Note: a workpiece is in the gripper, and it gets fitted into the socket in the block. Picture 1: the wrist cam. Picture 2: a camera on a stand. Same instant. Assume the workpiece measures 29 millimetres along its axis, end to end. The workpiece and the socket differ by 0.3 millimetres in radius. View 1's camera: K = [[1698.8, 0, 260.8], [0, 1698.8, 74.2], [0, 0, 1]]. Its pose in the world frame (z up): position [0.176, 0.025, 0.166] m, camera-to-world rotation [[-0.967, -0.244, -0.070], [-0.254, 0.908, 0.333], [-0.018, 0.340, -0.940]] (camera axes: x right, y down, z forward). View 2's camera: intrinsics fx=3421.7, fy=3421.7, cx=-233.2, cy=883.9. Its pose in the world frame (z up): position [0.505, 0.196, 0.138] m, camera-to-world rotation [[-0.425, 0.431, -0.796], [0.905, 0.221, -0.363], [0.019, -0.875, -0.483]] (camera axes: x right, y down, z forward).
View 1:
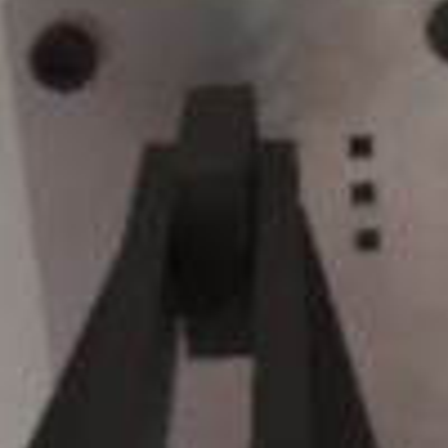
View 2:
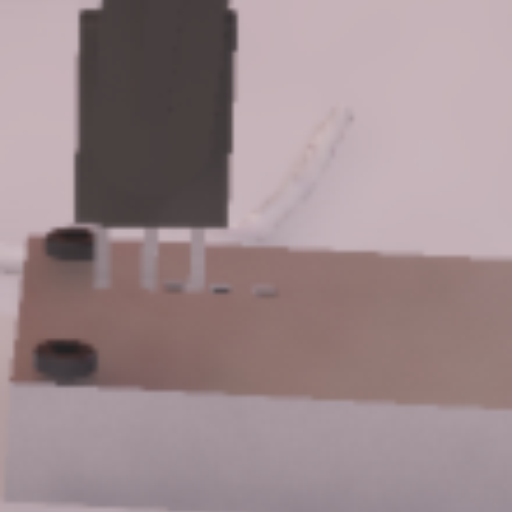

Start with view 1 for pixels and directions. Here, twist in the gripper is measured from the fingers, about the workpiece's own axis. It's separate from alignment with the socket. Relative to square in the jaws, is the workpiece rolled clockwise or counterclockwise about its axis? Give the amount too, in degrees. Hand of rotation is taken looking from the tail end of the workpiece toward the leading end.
3° counterclockwise

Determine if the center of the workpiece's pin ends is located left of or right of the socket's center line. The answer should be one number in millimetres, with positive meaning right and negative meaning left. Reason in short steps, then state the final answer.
Leading end at [231, 140], socket at [363, 195]
Gap along the axis ≈ 3.9 mm
Pushed straight in, it lands at [233, 125]
Its miss has a component of 130.2 px left
Scale that way ≈ 10.24 px/mm
Offset = 130.2 / 10.24 = 12.7 mm
Answer: -12.7

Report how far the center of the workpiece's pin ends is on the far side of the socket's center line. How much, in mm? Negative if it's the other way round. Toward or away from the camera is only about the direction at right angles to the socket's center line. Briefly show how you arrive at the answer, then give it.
View 1: leading end at [231, 140], socket at [363, 195]
View 2: leading end at [148, 287], socket at [221, 288]
Let g be the gap along the axis, d the offset away from view 1's camera, and s the offset to the right in view 1
s ≈ -12.7 mm
In view 1 it looks -6.3 mm out along the axis: 0.41 g + 0.91 d + 0.08 s = -6.3
In view 2 it looks -0.4 mm out along the axis: 0.95 g - 0.01 d + 0.32 s = -0.4
Solving: g = 3.8 mm, d = -7.5 mm
Answer: -7.5

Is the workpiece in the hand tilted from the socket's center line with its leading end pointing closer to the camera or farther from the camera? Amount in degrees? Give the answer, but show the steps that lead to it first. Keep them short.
Leading end at [231, 140]
20 mm back along its center line: [221, 222]
If it were straight, that would be at [223, 230]
The difference has a component of 8.5 px closer to the camera
At about 10.88 px/mm, that's 8.5 / 10.88 = 0.8 mm
Its tail end leans asin(0.8 / 20) = 2° that way, so its leading end points farther from the camera
Answer: 2° farther
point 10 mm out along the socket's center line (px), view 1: [368, 239]
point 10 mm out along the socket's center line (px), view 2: [228, 201]
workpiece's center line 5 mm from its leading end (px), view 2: [150, 242]
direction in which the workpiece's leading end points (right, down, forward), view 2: [0.02, 0.88, 0.48]
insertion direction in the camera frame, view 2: [-0.02, 0.88, 0.48]
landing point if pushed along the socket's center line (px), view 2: [146, 321]
